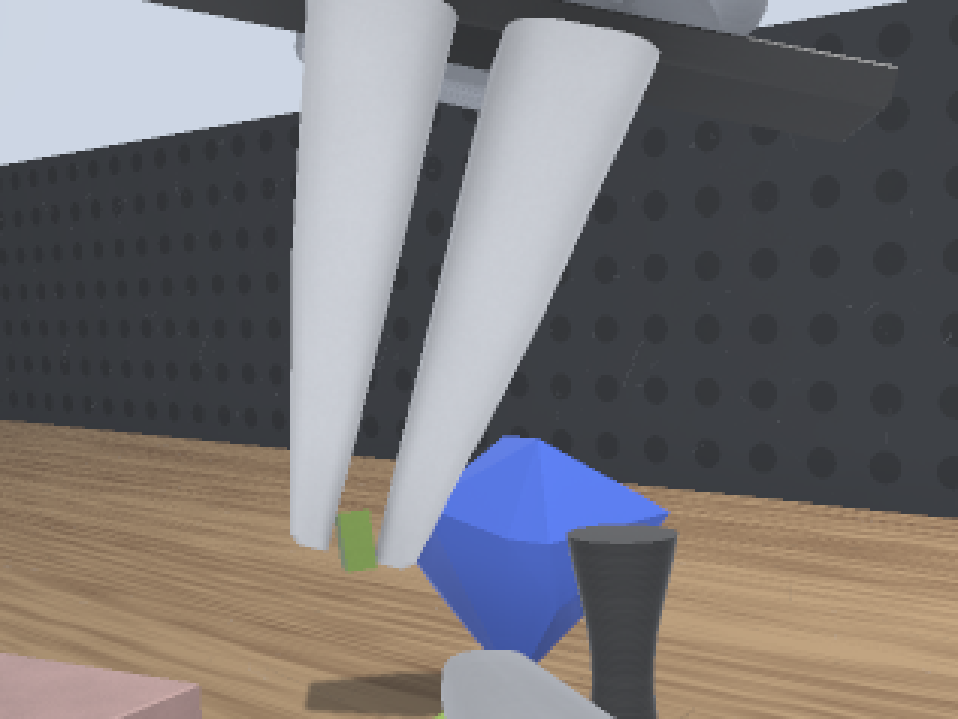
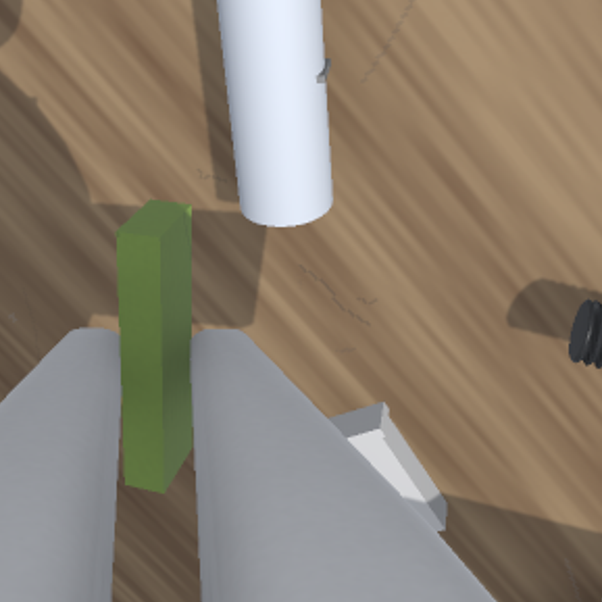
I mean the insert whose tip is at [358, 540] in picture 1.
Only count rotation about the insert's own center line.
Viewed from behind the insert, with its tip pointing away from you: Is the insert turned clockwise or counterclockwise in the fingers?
clockwise
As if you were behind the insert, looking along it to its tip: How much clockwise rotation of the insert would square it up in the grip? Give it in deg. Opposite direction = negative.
-21
